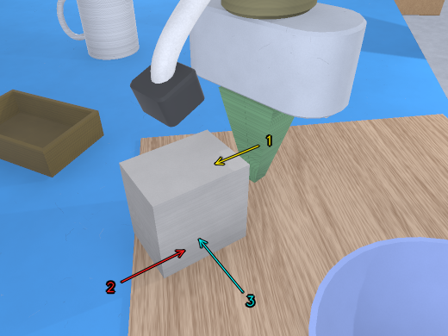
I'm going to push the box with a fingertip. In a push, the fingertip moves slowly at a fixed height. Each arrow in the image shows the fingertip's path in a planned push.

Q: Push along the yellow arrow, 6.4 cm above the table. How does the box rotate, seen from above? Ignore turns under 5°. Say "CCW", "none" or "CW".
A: none
